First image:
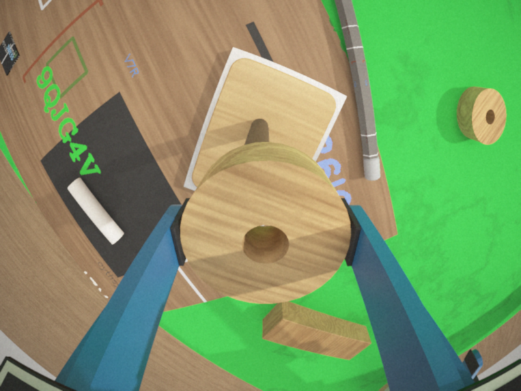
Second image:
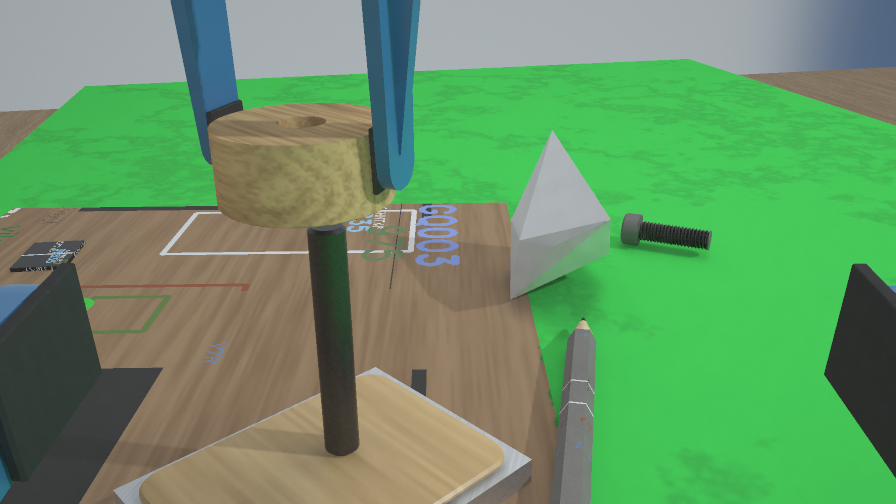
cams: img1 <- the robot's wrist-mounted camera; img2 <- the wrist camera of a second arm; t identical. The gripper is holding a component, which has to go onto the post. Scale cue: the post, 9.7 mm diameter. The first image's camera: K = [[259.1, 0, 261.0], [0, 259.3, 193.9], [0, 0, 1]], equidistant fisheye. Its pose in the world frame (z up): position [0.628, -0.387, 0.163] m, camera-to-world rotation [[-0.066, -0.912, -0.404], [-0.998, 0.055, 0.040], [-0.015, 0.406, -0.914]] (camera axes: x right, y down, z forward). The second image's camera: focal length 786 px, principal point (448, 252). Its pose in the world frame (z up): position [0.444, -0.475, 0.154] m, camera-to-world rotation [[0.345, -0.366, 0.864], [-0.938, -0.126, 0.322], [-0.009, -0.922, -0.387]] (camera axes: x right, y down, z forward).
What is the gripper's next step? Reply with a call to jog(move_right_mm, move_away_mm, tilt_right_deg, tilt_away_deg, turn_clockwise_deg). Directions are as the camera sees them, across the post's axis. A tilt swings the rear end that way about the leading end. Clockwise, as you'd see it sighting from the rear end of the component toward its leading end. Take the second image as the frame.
jog(3.8, 11.5, 0, 0, 0)
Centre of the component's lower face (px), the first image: (265, 210)
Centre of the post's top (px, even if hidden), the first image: (255, 160)
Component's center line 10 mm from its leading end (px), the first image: (265, 228)
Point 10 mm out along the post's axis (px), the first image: (253, 170)
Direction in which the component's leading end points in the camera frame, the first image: [0.01, -0.41, 0.91]
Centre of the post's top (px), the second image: (326, 225)
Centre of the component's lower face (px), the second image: (307, 197)
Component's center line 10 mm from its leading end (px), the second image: (304, 155)
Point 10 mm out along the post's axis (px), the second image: (323, 187)
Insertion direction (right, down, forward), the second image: [0.01, 0.92, 0.39]
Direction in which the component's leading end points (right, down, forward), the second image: [0.01, 0.92, 0.39]
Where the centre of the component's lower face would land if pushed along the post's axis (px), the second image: (311, 243)
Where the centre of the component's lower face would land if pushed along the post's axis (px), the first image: (265, 194)

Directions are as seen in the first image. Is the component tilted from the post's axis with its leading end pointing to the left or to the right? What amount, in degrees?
0.0°
